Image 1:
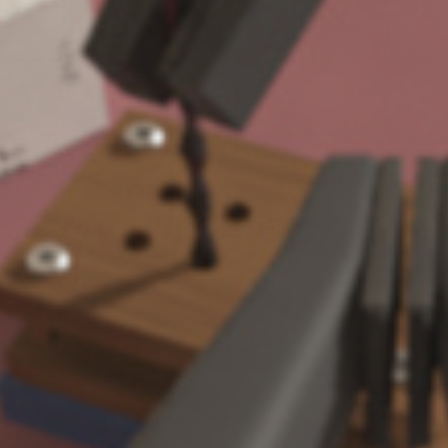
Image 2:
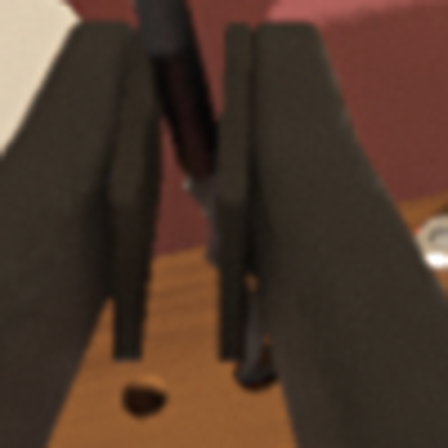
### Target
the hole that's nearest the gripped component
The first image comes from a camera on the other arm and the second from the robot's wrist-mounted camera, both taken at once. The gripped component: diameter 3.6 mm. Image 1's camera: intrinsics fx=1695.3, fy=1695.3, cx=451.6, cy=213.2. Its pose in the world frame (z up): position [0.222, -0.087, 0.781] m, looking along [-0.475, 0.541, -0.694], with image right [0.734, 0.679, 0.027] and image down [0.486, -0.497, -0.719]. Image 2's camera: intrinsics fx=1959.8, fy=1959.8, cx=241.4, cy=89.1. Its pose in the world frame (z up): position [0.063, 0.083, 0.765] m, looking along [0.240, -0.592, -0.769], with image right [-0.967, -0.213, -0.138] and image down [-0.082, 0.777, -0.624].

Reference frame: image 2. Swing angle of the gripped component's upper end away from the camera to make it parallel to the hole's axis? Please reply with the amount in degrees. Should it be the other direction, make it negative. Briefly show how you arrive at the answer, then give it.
Lower end at (257,371)
30 mm back along its center line: (201,155)
If it were straight, that would be at (201,155)
The difference has a component of 0.3 px toward the camera
At about 11.07 px/mm, that's 0.3 / 11.07 = 0.0 mm
Its upper end leans asin(0.0 / 30) = 0° that way
Answer: 0

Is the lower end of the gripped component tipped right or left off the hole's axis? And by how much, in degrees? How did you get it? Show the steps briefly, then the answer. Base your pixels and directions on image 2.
Lower end at (257,371)
30 mm back along its center line: (201,155)
If it were straight, that would be at (201,155)
The difference has a component of 0.3 px left
At about 14.07 px/mm, that's 0.3 / 14.07 = 0.0 mm
Its upper end leans asin(0.0 / 30) = 0° that way
Answer: 0 deg

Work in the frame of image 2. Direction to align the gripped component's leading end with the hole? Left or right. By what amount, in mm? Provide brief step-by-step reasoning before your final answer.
Lower end at (257,371), hole at (257,371)
Gap along the axis ≈ 0.2 mm
Pushed straight in, it lands at (257,372)
Its miss has a component of 0.5 px left
Scale that way ≈ 12.06 px/mm
Offset = 0.5 / 12.06 = 0.0 mm
Answer: 0.0 mm
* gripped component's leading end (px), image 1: (203,259)
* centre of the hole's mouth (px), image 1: (203,260)
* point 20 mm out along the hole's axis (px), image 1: (191,144)
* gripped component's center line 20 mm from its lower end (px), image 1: (191,142)
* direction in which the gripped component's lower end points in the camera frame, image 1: [-0.03, 0.72, 0.69]
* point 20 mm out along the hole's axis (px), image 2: (222,235)
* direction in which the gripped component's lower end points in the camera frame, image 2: [0.14, 0.62, 0.77]
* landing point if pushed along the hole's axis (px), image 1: (204,260)
